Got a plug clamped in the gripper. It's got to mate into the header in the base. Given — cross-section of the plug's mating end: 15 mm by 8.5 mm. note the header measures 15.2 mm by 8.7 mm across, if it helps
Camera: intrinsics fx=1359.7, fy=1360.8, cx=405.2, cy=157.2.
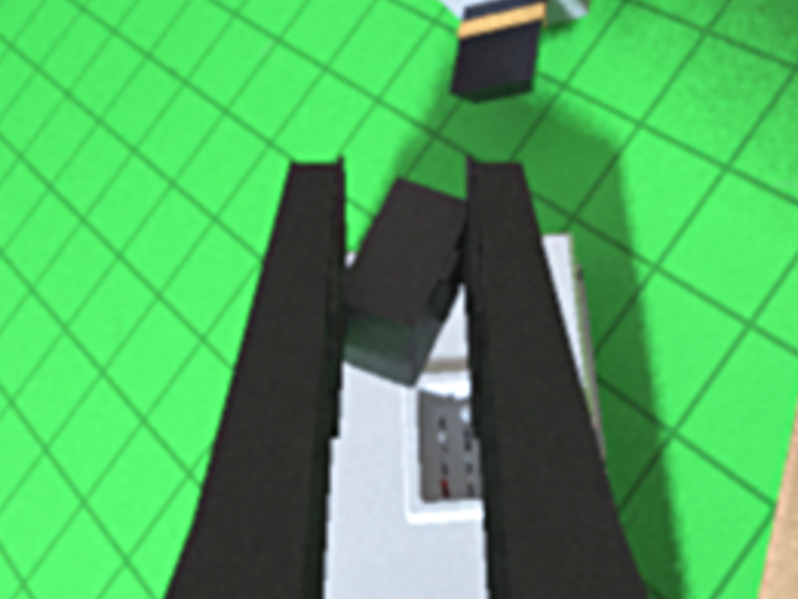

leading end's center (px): [405, 323]
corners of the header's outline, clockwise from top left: [414, 385], [485, 380], [494, 498], [419, 504]
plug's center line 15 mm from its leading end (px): [405, 250]
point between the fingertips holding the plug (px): [405, 217]
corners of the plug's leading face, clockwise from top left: [396, 258], [464, 283], [414, 392], [342, 365]
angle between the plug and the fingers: 70.9 deg
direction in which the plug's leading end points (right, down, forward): [0.00, 0.60, 0.80]
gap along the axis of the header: 18.3 mm
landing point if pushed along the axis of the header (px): [421, 393]
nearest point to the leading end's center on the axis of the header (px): [440, 372]
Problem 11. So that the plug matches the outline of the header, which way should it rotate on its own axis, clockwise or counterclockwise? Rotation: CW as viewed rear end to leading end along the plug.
counterclockwise
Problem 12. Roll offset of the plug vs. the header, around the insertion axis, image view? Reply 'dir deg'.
cw 24.7
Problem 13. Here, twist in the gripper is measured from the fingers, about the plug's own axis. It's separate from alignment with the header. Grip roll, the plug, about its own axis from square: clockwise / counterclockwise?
clockwise
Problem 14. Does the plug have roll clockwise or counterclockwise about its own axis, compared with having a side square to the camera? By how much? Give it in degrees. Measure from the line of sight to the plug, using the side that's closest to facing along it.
clockwise, 22.9 deg
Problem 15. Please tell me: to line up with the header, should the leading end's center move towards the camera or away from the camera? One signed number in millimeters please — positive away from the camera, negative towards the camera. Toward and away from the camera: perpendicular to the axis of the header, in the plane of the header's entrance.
-6.9
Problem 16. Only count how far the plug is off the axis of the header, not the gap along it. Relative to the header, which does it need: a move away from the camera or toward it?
toward
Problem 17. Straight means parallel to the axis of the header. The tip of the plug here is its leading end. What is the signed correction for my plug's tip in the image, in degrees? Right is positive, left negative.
6.4°
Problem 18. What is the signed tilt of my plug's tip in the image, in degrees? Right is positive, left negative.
-6.4°
